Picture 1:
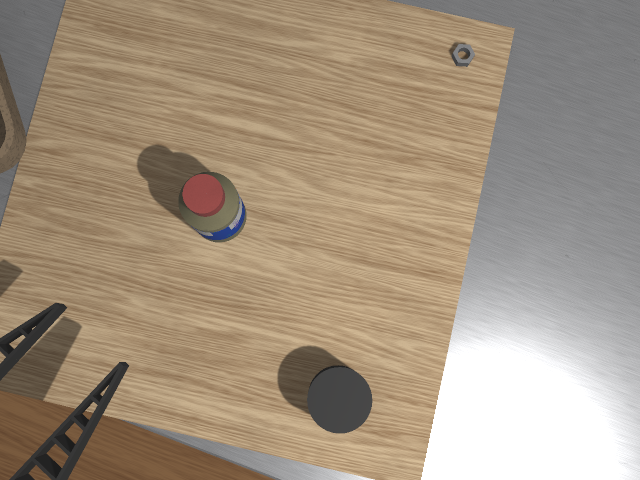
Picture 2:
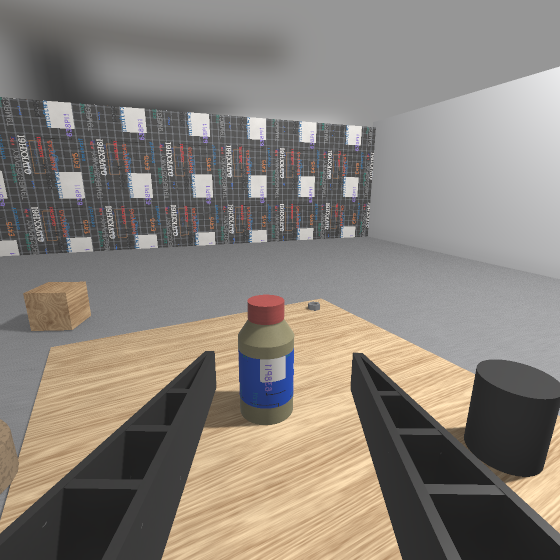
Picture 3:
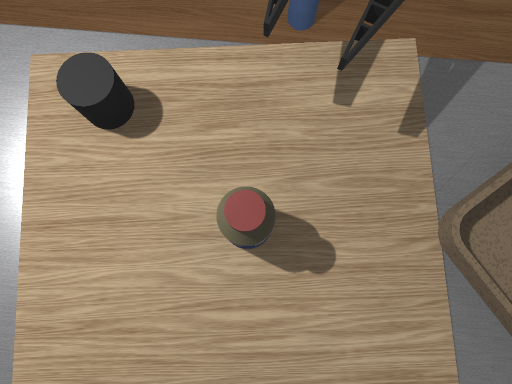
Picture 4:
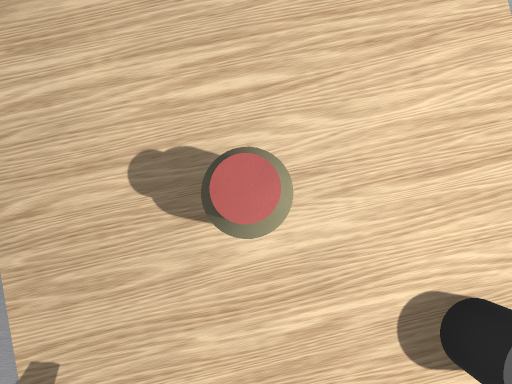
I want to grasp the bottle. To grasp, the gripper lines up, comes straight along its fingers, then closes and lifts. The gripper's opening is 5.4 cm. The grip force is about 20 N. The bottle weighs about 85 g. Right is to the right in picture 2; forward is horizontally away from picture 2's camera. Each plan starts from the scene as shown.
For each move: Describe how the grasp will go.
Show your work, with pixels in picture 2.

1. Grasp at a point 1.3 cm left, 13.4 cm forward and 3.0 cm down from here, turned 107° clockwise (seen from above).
Open fingertips: (253, 327) and (276, 304)
Their height above the table: 7.6 cm
Way in: a finger hits the bottle at (240, 335).
Answer: A finger hits the bottle on the way in.

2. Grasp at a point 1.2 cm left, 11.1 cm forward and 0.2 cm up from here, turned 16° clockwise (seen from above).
Open fingertips: (230, 282) and (301, 289)
Their height above the table: 10.7 cm
Way in: clear.
Between the pads: nothing. They close 0.6 cm to the side of it.
Answer: The fingers miss it, and close on air.

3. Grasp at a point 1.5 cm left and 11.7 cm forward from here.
Open fingertips: (225, 285) and (298, 286)
Their height above the table: 10.5 cm
Way in: clear.
Between the pads: nothing. They close 0.4 cm to the side of it.
Answer: The fingers miss it, and close on air.
